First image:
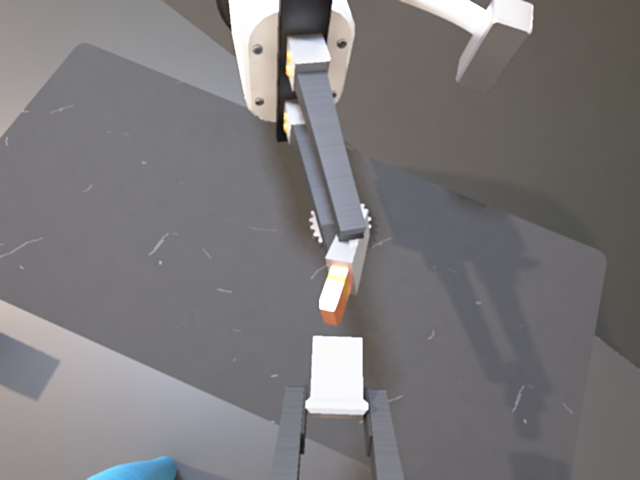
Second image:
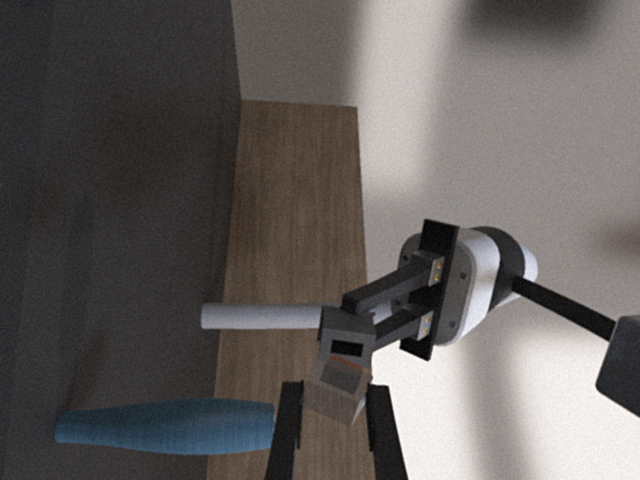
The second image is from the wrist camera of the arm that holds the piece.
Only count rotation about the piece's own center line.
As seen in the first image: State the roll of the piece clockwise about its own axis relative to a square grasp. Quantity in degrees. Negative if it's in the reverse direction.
-18

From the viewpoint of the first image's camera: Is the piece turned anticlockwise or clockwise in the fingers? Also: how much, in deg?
Anticlockwise, 18°

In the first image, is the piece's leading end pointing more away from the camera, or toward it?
Toward
